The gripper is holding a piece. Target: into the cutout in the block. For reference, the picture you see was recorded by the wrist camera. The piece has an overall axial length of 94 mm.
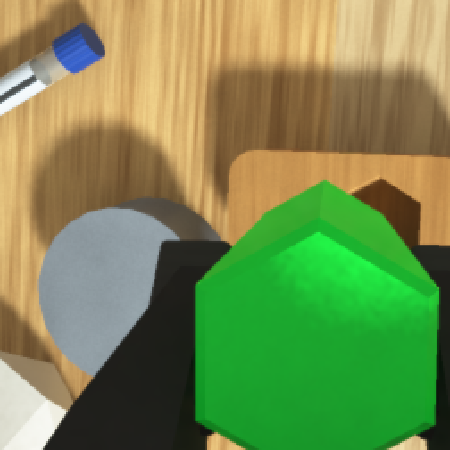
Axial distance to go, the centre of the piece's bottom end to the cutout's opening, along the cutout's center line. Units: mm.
Can't tell exactly when looking along the axis: roughly 51 to 76 mm. A side view would help.

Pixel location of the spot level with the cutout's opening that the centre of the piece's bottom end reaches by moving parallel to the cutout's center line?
(375, 215)

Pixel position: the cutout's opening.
(377, 225)

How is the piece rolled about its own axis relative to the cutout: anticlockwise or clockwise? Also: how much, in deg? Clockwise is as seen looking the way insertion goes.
1° anticlockwise

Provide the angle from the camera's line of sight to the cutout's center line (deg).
11

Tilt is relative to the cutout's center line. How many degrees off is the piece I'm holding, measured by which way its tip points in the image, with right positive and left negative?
-12°

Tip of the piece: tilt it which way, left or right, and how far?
12° to the right

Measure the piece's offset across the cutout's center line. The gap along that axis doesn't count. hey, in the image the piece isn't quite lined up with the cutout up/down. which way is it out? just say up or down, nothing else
up

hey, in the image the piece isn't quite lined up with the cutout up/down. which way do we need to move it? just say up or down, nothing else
down

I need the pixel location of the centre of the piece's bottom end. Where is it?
(323, 245)

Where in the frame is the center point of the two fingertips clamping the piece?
(321, 260)

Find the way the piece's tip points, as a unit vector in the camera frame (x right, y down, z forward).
[0.00, -0.12, 0.99]
